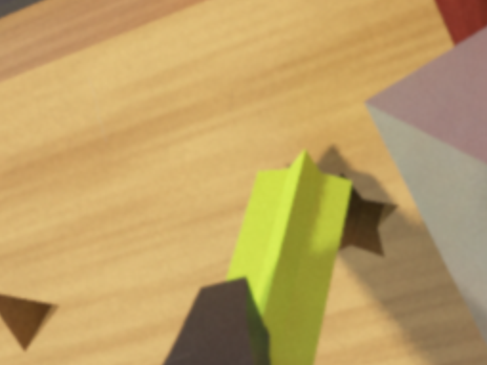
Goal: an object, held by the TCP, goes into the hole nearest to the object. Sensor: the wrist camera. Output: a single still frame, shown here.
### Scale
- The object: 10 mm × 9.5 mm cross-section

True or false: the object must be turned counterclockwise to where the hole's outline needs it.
True
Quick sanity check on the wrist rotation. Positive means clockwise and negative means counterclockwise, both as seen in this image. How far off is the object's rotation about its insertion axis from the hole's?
9.9°
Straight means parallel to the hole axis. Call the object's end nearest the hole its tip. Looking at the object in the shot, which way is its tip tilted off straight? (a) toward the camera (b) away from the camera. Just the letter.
a
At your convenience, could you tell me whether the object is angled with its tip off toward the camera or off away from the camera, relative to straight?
Toward
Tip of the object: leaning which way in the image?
Left
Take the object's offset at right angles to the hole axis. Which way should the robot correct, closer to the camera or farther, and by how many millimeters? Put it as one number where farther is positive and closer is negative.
+5.7 mm
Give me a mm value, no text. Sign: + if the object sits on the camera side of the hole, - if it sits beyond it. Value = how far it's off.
5.7
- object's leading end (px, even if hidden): [305, 184]
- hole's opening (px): [348, 220]
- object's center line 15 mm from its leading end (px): [282, 276]
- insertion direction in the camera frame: [0.23, -0.57, 0.79]
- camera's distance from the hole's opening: 14.7 cm
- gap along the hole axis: 0.0043 m
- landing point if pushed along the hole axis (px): [312, 163]
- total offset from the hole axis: 0.0080 m
